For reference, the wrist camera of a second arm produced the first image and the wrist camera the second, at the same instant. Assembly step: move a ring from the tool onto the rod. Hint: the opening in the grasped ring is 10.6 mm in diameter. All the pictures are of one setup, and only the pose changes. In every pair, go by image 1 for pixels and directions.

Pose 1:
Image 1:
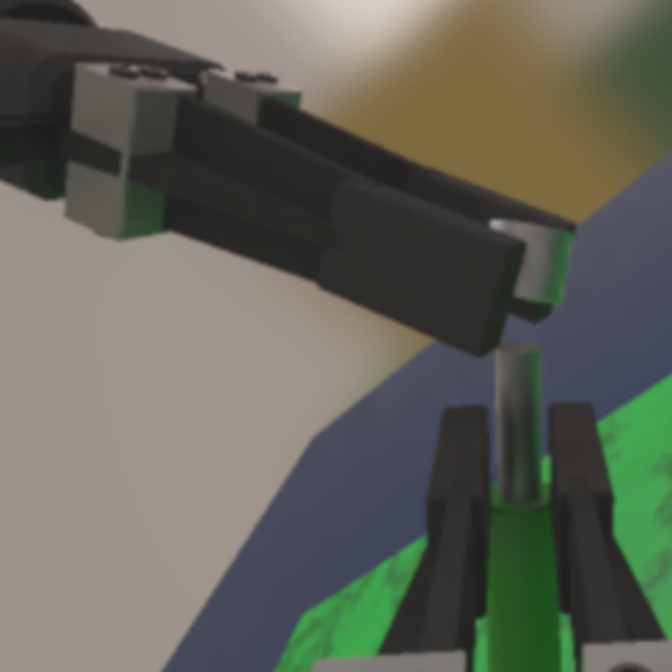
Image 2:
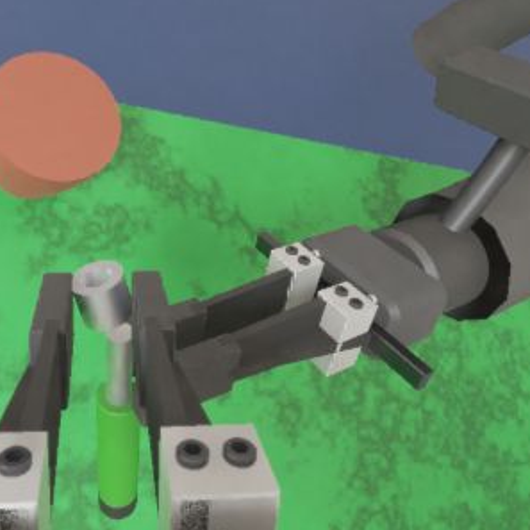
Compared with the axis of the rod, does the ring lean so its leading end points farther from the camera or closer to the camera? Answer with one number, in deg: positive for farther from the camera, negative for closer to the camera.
-11
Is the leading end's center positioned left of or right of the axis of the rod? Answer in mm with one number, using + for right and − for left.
+1
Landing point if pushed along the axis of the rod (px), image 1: (521, 342)
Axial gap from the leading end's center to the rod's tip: 10 mm

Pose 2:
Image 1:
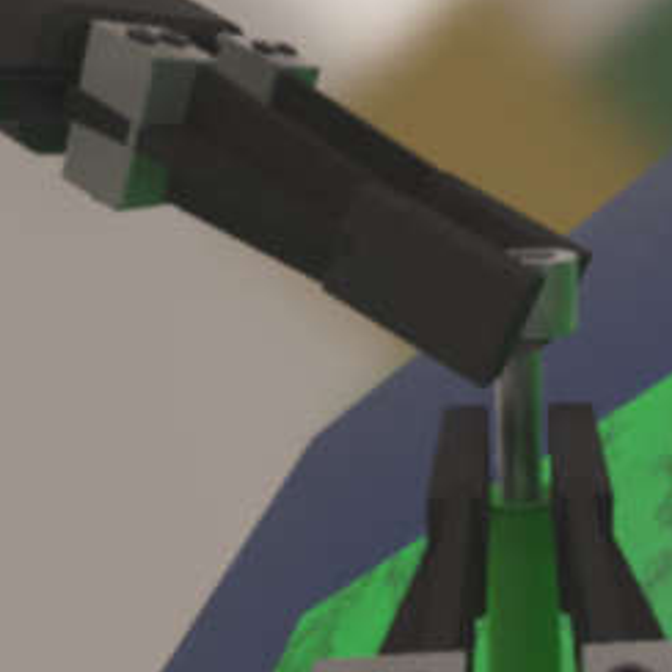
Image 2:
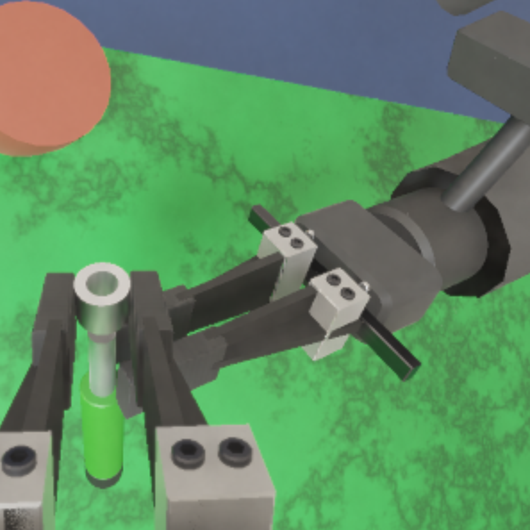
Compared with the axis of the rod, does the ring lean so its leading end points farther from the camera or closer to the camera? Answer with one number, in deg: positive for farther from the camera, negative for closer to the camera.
0
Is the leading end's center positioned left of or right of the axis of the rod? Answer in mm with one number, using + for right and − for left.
+4
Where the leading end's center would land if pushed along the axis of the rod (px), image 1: (534, 349)
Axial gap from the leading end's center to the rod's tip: 5 mm

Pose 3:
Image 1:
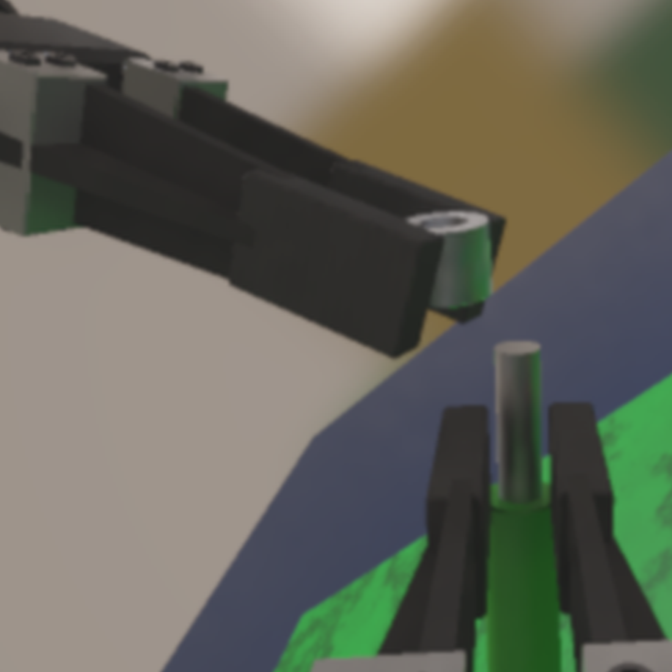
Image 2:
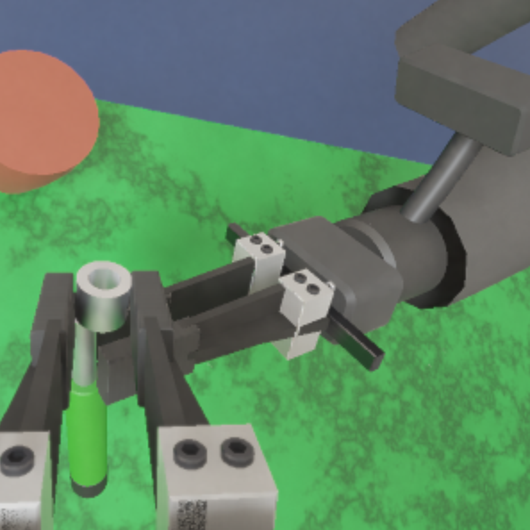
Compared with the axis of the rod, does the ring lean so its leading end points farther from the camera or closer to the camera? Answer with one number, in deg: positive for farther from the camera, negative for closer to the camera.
+5
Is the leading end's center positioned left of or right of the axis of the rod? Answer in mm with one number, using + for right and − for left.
-14
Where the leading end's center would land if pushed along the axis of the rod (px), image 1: (452, 350)
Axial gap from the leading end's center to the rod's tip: 12 mm

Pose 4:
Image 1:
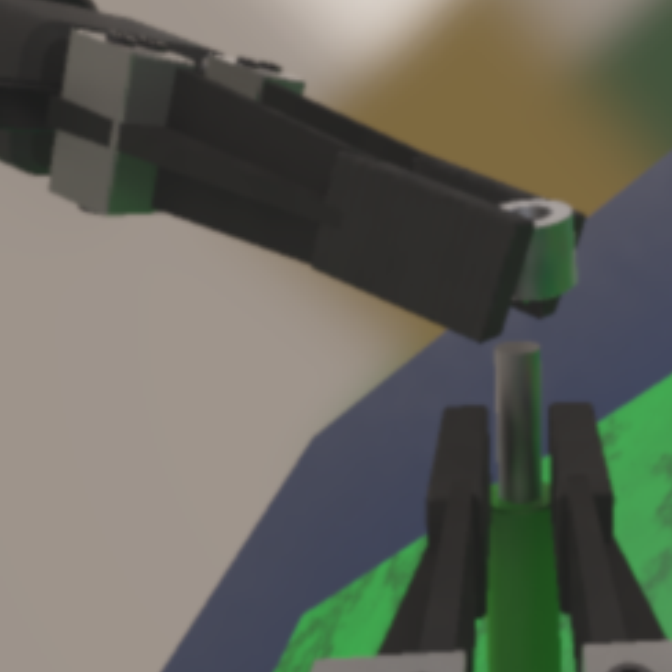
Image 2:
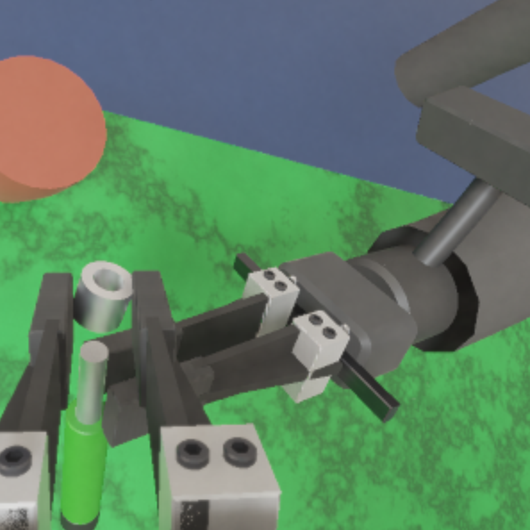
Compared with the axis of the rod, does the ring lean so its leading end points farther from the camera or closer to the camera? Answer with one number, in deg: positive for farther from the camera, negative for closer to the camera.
+10
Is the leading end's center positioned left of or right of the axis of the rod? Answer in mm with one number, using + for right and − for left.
+4
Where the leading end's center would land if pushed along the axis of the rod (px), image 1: (535, 348)
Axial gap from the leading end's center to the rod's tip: 14 mm
